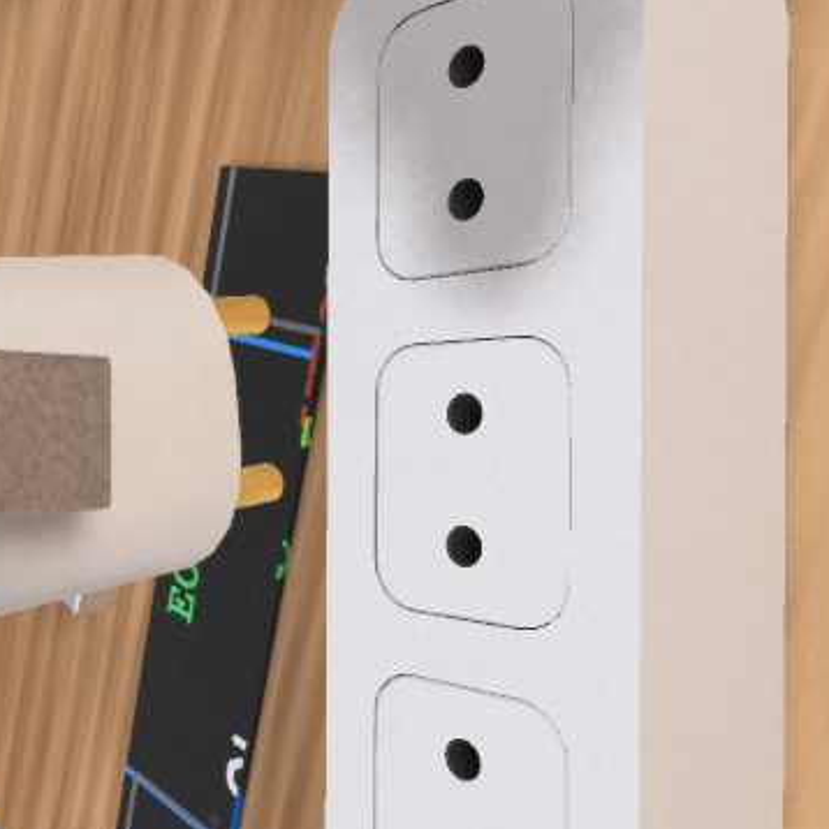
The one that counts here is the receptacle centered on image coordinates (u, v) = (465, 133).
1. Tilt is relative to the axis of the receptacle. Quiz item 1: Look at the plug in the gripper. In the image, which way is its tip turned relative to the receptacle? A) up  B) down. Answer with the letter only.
A

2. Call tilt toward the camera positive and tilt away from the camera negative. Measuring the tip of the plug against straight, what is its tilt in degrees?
-2°

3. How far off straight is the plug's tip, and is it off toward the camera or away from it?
2°, away from the camera

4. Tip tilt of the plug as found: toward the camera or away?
As found, the tip is tilted 2° away from the camera.

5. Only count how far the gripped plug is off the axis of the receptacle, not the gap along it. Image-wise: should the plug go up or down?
Up

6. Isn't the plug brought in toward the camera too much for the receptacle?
Yes

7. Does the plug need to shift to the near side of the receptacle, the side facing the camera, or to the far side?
far

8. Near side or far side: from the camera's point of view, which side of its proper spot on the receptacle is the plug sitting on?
Near side
